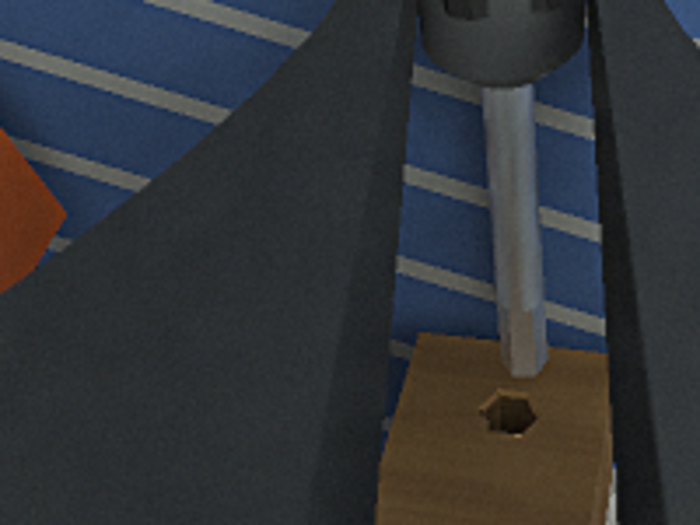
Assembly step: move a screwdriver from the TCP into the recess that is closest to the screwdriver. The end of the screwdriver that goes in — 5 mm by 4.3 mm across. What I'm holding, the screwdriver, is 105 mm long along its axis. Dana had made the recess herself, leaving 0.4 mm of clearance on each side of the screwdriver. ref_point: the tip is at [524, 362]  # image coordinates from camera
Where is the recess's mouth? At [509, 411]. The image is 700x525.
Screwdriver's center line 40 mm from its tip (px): [505, 61]
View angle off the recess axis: 41.4°
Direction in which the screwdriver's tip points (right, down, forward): [0.05, 0.84, 0.54]
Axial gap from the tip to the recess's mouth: 5.1 mm
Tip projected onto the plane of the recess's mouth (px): [525, 395]
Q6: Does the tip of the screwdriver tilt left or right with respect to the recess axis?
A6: Right
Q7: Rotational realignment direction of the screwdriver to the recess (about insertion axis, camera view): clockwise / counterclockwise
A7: clockwise
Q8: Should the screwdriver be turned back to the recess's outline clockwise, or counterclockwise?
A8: clockwise
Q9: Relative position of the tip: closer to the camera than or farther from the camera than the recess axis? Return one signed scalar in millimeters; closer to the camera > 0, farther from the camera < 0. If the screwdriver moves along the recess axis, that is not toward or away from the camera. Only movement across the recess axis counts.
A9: -2.3
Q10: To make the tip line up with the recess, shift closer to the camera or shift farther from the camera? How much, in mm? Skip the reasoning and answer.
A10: Closer, 2.3 mm
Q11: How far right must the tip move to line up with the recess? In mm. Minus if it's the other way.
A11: -1.8
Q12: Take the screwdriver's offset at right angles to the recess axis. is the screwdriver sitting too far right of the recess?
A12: yes
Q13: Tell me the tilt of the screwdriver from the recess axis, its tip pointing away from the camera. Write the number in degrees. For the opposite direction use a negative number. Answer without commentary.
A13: -0.8
